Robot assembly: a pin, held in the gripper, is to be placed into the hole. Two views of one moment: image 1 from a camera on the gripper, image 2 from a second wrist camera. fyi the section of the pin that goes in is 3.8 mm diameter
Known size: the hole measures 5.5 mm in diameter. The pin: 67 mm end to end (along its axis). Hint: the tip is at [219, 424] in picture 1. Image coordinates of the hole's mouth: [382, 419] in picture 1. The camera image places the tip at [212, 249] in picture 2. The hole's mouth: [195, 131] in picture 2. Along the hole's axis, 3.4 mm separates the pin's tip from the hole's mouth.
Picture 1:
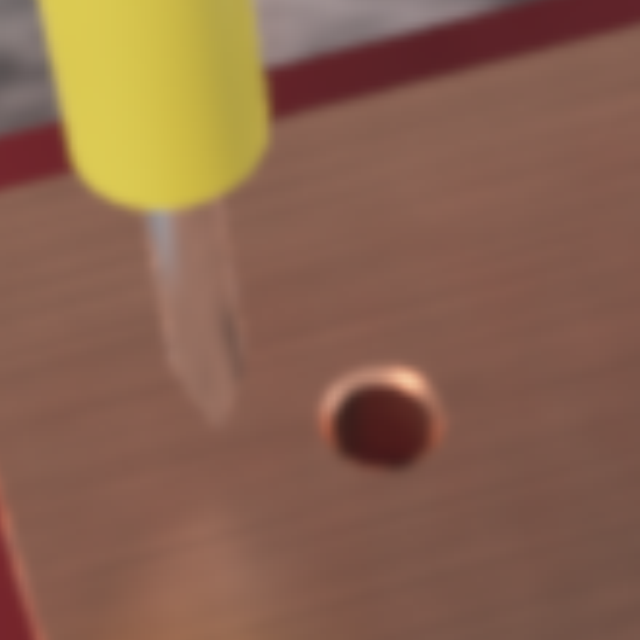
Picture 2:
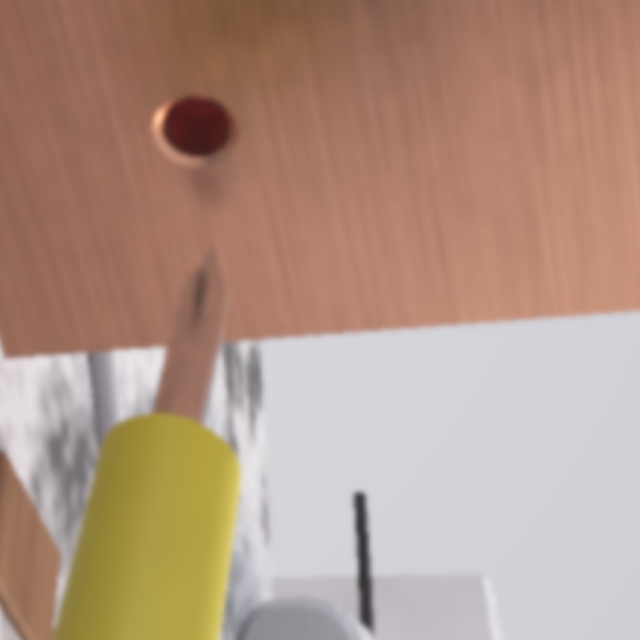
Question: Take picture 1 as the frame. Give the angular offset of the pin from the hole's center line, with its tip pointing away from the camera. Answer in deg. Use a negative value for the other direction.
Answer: -2.7
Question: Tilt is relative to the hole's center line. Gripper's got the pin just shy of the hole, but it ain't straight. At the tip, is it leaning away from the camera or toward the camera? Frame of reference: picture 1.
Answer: Toward
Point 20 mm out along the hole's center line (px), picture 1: [383, 189]
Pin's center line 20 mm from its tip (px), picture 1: [176, 175]
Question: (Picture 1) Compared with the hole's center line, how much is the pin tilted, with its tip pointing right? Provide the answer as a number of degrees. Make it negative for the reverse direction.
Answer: 3.5
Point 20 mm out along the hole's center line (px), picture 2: [171, 282]
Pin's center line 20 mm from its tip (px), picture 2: [176, 432]
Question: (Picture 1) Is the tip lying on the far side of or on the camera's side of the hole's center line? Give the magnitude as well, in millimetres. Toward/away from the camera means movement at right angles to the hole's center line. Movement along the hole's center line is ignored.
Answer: 2 mm to the camera's side
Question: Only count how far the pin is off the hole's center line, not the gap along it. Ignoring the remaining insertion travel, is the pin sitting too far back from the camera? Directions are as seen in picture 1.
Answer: No.
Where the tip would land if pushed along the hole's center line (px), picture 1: [221, 459]
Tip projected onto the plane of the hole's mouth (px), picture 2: [215, 225]
